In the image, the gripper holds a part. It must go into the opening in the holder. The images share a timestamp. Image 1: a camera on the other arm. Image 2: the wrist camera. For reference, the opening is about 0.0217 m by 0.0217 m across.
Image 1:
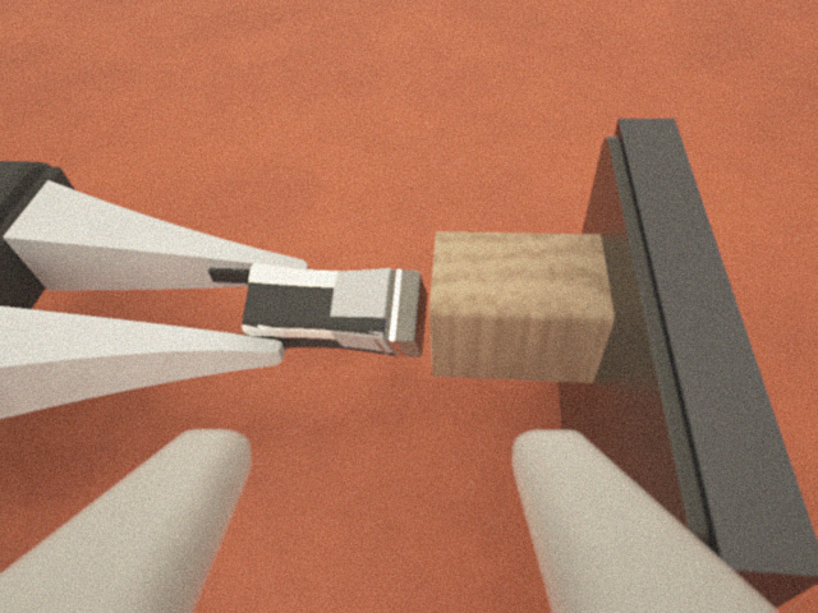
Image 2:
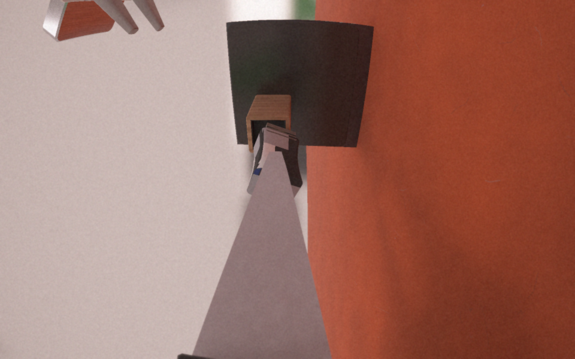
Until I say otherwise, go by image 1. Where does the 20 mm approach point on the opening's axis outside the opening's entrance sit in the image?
x=360, y=302
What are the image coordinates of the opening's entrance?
x=433, y=304
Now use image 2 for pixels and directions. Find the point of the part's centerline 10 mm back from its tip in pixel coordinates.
x=275, y=147
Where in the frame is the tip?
x=276, y=138
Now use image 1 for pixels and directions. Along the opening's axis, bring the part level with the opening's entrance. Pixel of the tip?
x=434, y=316
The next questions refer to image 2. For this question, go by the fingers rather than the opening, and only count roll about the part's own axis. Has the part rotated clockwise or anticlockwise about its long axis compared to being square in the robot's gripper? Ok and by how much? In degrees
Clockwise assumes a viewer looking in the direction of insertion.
22 degrees clockwise
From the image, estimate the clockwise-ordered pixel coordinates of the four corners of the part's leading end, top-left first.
x=267, y=122, x=294, y=131, x=284, y=153, x=258, y=145
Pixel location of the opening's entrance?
x=268, y=135
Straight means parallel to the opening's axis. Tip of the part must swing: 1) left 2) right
2
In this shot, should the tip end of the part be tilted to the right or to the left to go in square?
It should be tilted to the right.
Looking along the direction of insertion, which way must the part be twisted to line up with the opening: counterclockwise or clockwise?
counterclockwise
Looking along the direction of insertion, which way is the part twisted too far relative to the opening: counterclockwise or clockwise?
clockwise
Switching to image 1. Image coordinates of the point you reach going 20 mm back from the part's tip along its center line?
x=351, y=312
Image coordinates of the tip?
x=421, y=315
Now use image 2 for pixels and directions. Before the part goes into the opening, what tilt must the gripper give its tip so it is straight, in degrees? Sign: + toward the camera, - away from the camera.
-3°
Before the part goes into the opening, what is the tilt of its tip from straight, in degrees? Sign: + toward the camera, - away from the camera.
+3°
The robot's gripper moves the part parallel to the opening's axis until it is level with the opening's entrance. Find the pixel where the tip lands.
x=276, y=136
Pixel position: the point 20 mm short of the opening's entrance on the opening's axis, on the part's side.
x=265, y=151
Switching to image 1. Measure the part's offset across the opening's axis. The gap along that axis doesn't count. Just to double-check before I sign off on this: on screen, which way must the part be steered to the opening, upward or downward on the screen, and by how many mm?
Upward, 3 mm
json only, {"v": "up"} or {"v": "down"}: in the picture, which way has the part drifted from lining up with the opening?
{"v": "down"}
